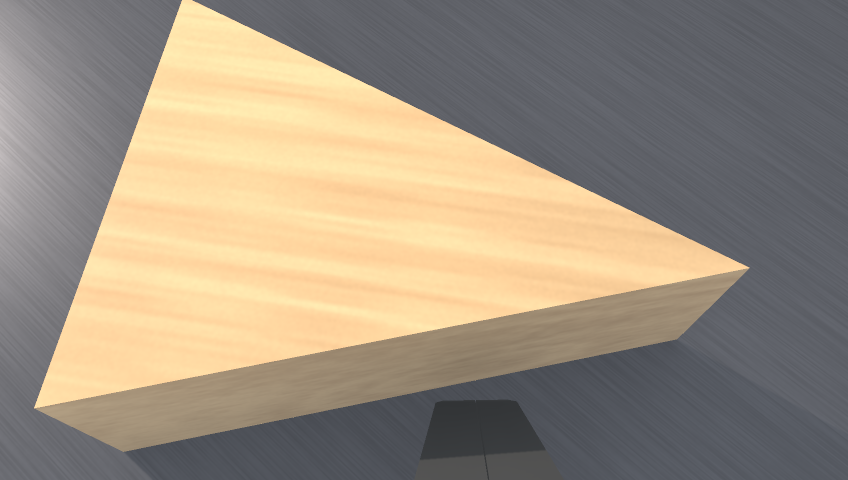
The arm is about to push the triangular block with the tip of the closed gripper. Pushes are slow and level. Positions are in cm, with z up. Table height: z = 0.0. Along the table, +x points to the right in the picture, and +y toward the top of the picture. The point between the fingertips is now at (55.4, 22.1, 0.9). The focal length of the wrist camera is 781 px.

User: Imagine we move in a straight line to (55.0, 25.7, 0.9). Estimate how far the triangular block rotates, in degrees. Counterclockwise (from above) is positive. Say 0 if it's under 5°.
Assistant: 34

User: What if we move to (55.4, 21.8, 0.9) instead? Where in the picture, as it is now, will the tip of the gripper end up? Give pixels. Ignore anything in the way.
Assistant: (475, 431)

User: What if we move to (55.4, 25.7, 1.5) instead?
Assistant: (471, 201)

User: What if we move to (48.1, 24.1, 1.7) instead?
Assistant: (36, 278)
